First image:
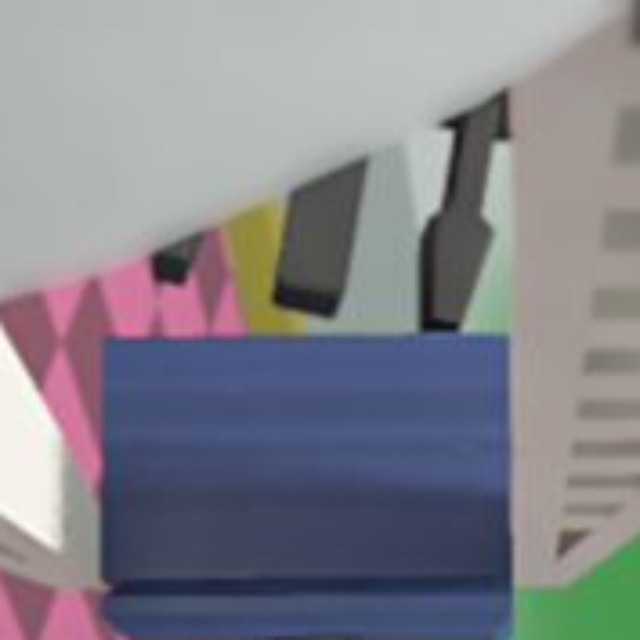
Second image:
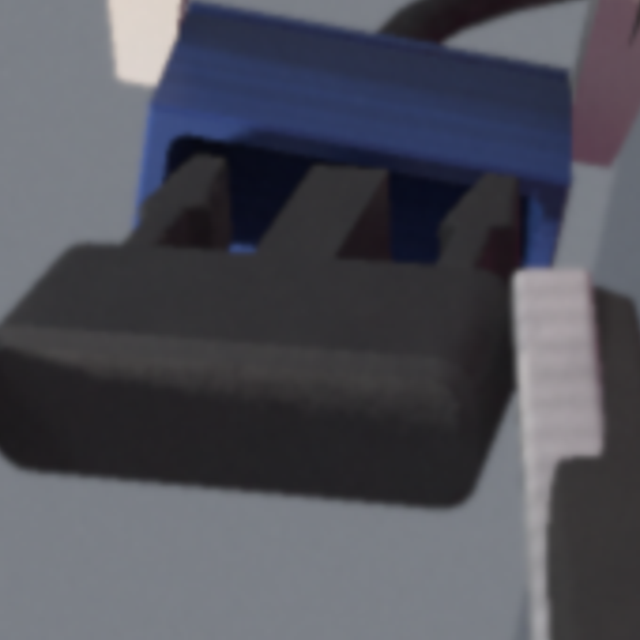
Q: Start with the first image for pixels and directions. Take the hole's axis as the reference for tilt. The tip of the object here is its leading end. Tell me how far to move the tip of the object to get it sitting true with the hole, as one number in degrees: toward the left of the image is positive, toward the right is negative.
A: -10°
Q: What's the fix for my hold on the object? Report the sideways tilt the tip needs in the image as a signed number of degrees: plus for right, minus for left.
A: 10°
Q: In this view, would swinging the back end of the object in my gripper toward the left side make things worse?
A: No
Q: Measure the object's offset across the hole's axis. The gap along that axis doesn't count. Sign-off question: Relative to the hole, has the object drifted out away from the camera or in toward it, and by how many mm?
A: In toward the camera, 2 mm
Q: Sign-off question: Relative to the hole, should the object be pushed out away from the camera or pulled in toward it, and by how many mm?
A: Out away from the camera, 2 mm
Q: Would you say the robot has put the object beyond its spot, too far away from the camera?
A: No
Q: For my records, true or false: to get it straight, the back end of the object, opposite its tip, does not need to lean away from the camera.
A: False
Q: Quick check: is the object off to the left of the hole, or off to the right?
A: It's off to the left.
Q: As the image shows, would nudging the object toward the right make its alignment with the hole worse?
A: No
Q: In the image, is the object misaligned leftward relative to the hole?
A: Yes
